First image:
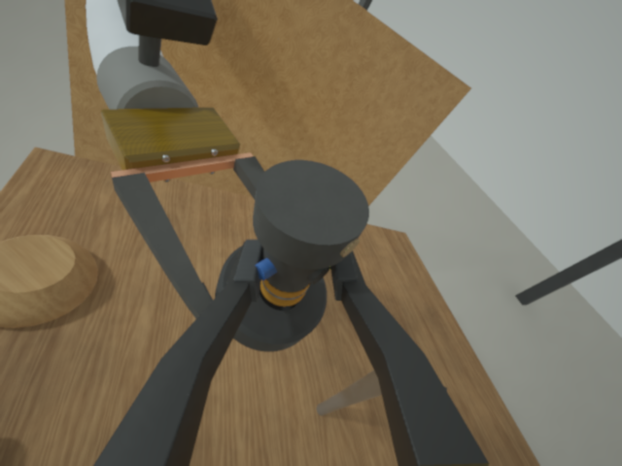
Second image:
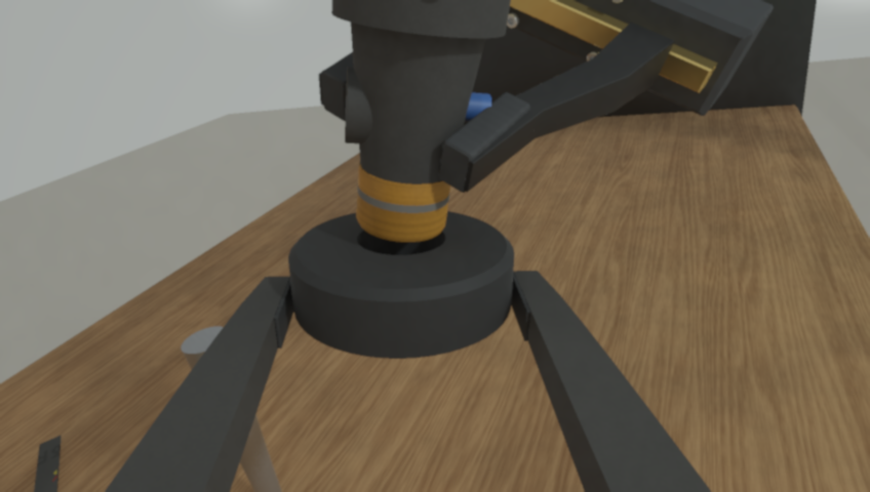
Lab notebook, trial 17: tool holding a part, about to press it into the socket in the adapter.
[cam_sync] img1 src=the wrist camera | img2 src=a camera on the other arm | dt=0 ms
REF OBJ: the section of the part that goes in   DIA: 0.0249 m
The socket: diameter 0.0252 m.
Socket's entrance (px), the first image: [280, 288]
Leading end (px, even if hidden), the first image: [283, 284]
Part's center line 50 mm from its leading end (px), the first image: [303, 227]
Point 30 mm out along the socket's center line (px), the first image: [299, 261]
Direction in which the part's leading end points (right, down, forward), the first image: [-0.23, 0.62, 0.75]
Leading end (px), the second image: [401, 222]
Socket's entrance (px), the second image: [401, 237]
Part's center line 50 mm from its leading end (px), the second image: [418, 33]
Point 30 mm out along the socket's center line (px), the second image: [399, 131]
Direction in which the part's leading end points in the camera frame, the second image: [-0.11, 0.87, 0.48]
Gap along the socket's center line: 5 mm
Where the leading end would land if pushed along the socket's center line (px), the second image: [401, 237]
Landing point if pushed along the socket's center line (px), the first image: [280, 288]

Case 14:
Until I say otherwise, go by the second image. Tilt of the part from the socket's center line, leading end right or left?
Left

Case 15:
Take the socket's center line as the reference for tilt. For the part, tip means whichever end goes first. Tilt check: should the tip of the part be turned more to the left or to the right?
right

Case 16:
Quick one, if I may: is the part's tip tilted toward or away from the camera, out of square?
Away

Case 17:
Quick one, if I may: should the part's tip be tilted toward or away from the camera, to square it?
Toward
